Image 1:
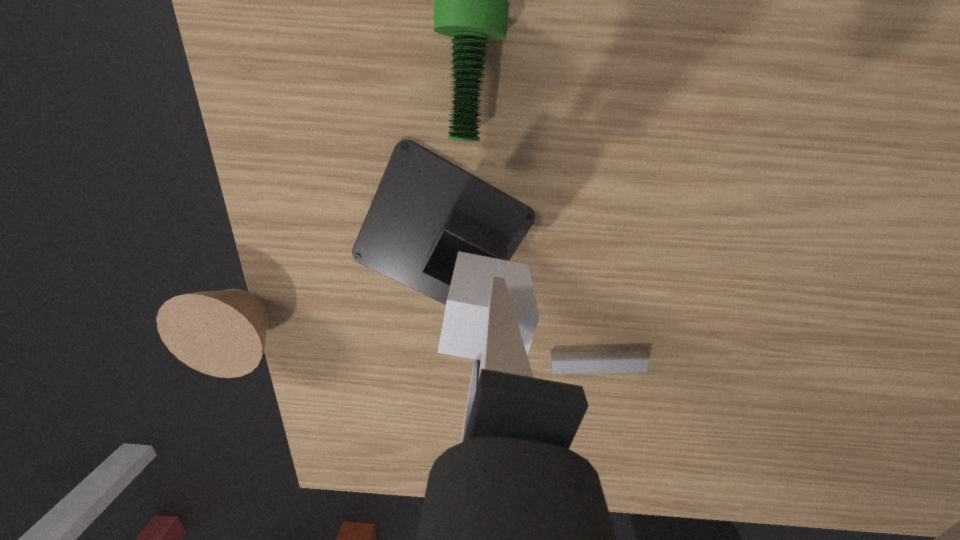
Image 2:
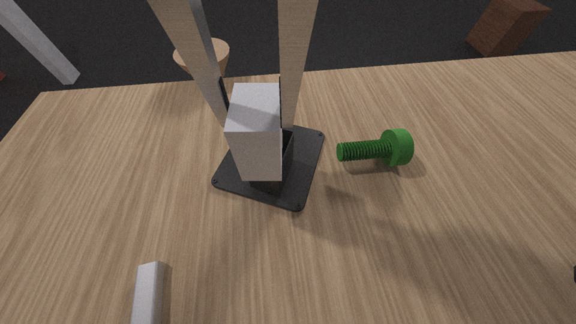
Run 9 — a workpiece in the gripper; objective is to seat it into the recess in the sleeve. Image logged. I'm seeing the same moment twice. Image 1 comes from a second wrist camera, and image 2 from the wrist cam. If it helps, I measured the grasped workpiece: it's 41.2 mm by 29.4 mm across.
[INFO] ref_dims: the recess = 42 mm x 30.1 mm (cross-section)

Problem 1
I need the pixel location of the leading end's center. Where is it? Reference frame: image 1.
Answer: (488, 280)
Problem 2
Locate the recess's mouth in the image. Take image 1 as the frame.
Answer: (464, 268)
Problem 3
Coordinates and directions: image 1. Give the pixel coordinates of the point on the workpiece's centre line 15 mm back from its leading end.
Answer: (488, 292)
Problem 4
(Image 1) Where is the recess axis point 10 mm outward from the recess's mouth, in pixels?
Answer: (463, 275)
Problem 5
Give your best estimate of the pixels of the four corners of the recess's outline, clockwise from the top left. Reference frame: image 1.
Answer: (444, 230), (507, 263), (483, 302), (422, 272)
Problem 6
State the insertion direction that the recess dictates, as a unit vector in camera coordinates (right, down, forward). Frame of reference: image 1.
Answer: [0.04, -0.43, 0.90]
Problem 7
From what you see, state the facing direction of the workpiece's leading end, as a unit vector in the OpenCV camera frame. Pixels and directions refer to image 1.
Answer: [0.03, -0.43, 0.90]
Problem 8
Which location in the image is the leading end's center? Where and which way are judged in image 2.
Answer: (263, 158)
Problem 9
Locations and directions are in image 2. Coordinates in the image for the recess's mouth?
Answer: (269, 145)
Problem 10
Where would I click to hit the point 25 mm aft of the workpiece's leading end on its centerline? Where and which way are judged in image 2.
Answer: (260, 138)
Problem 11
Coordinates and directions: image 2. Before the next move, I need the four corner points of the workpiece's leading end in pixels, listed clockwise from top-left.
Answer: (247, 138), (282, 138), (281, 180), (242, 180)
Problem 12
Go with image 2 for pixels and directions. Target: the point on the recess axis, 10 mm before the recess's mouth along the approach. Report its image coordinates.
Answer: (268, 137)
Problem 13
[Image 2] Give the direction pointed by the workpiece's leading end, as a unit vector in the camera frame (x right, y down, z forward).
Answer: [0.00, 0.55, 0.84]
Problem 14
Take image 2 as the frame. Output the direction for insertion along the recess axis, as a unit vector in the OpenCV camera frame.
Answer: [0.00, 0.55, 0.83]
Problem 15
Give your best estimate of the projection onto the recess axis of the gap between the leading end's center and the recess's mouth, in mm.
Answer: 2.9
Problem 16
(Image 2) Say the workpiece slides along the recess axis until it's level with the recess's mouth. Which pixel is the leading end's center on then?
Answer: (263, 160)
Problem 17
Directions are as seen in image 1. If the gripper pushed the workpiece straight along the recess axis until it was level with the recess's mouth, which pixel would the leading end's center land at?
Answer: (488, 277)
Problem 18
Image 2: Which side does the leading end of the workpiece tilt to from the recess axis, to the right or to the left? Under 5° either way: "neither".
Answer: neither
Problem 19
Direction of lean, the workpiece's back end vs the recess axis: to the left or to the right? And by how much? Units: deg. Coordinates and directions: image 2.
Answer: 0°
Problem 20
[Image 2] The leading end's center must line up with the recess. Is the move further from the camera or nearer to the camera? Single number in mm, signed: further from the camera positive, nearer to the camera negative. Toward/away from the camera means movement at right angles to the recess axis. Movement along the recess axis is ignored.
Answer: 14.4
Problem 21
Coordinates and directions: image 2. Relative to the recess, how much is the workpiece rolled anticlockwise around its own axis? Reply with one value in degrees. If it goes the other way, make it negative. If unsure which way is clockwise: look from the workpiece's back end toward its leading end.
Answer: 18
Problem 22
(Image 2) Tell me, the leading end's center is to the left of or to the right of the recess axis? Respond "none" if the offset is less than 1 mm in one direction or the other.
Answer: Left
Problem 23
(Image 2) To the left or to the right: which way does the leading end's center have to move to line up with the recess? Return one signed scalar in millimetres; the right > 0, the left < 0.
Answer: 6.0
